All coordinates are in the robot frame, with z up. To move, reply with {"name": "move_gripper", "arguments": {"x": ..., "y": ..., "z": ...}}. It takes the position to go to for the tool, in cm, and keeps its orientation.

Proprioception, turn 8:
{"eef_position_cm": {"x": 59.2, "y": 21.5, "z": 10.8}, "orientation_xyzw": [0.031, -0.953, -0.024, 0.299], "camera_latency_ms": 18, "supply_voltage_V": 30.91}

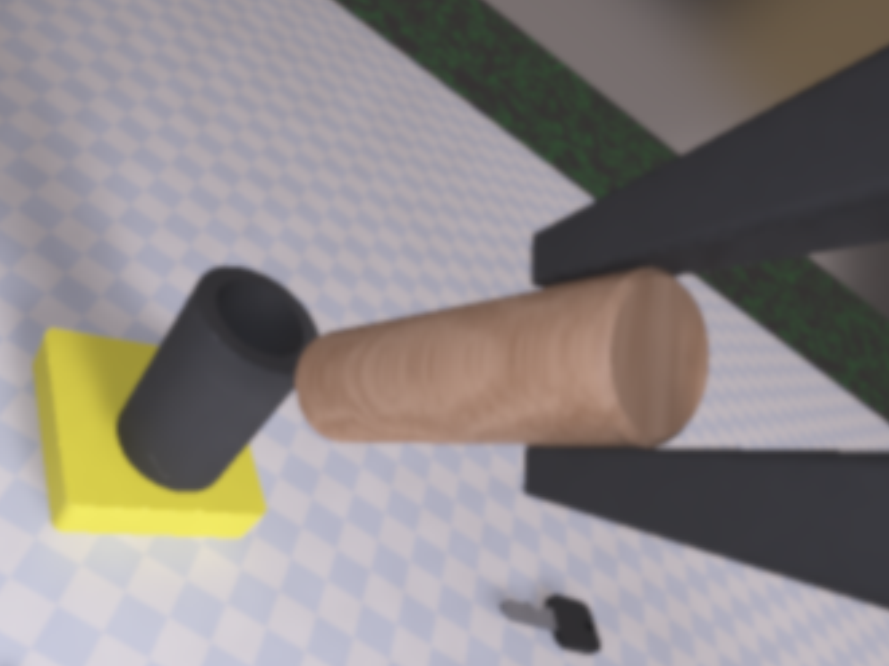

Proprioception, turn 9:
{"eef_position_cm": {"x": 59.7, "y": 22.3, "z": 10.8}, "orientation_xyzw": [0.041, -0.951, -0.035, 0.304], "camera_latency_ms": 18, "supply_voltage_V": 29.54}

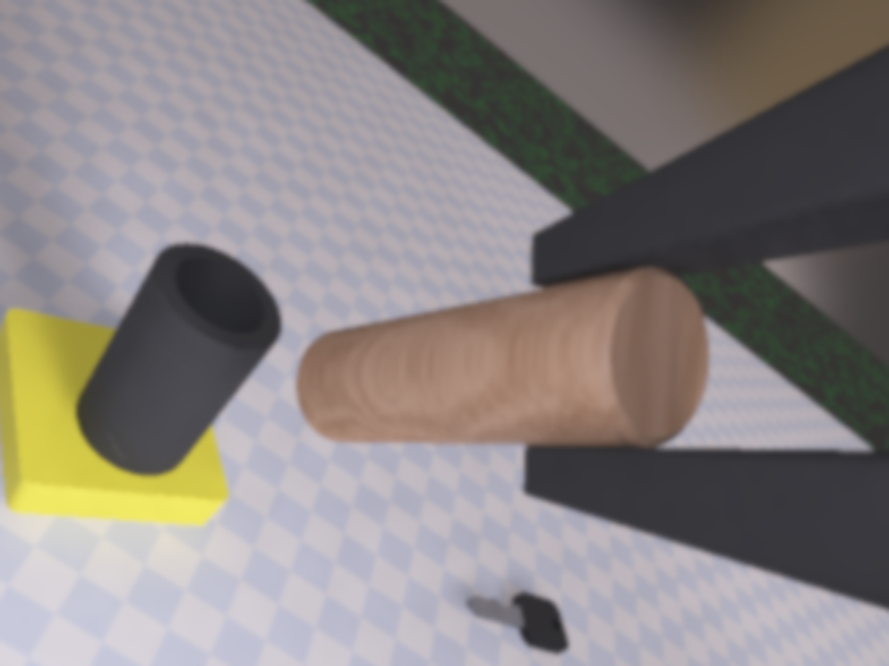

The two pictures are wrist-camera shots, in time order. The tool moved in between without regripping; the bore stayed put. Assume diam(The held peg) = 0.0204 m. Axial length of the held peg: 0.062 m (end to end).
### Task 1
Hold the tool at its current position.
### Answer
{"name": "move_gripper", "arguments": {"x": 59.7, "y": 22.3, "z": 10.8}}
